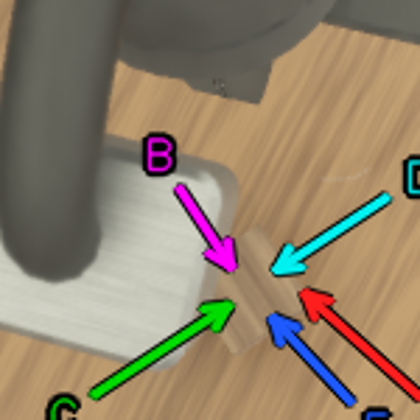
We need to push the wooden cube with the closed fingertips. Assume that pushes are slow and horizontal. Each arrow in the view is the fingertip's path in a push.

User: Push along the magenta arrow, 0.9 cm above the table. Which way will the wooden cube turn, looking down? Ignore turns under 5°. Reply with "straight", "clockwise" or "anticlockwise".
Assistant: straight
